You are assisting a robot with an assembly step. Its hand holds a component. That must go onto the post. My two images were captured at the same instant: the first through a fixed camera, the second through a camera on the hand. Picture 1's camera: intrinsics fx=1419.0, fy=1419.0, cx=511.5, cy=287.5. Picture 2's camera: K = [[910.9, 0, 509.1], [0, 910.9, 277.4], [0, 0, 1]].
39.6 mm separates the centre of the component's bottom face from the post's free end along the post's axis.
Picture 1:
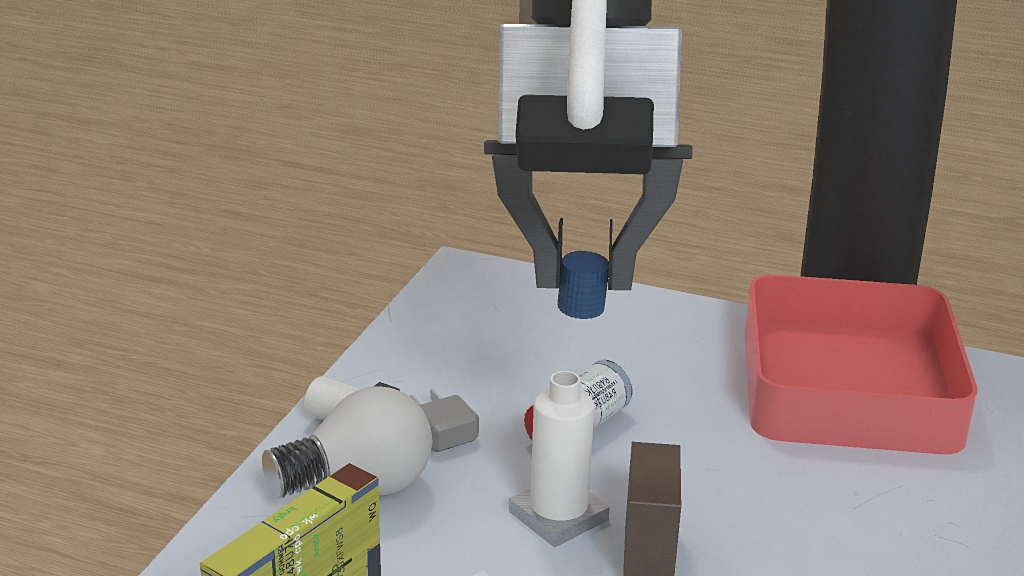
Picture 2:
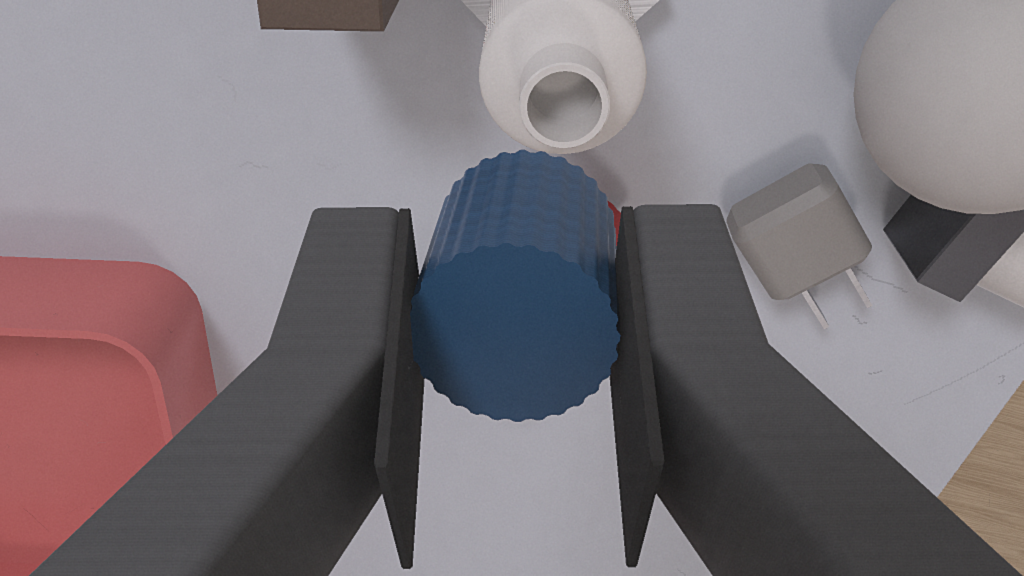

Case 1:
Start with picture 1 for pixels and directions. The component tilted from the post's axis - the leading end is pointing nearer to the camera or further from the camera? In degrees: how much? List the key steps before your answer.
If it were straight, the component would be seen about 61° from end-on
It's seen about 59° from end-on
Its rear end leans 61 - 59 = 2° nearer to the camera, so its leading end points further from the camera
So: 2° further
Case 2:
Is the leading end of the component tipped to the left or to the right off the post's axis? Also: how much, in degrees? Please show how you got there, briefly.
Leading end at (580, 306)
20 mm back along its center line: (585, 269)
If it were straight, that would be at (582, 269)
The difference has a component of 2.2 px to the right
At about 2.17 px/mm, that's 2.2 / 2.17 = 1.0 mm
Its rear end leans asin(1.0 / 20) = 3° that way, so its leading end points to the left
So: 3° left
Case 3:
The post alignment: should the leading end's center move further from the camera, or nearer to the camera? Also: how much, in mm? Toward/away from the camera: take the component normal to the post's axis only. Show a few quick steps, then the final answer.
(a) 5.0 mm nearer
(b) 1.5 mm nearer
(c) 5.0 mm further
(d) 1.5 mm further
Picture 1: leading end at (580, 306), post at (565, 378)
Picture 2: leading end at (526, 232), post at (564, 107)
Let g be the gap along the axis, d the offset away from picture 1's camera, and s the offset to the right in picture 1
s ≈ 5.6 mm
In picture 1 it looks 34.1 mm out along the axis: 0.85 g + 0.53 d = 34.1
In picture 2 it looks 15.1 mm out along the axis: 0.36 g + 0.93 d - 0.07 s = 15.1
Solving: g = 39.2 mm, d = 1.5 mm
So: b
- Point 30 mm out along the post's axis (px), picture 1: (567, 325)
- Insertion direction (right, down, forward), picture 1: [-0.02, 0.88, 0.48]
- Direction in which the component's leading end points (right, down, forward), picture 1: [-0.07, 0.86, 0.51]
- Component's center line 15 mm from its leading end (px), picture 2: (518, 293)
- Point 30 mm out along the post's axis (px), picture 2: (569, 189)
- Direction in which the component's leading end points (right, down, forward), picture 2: [0.08, -0.50, 0.86]
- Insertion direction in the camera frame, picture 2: [0.03, -0.53, 0.85]
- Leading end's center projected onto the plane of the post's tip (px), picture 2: (529, 114)
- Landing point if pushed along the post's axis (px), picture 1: (577, 378)
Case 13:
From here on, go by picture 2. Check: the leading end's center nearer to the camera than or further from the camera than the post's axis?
Further
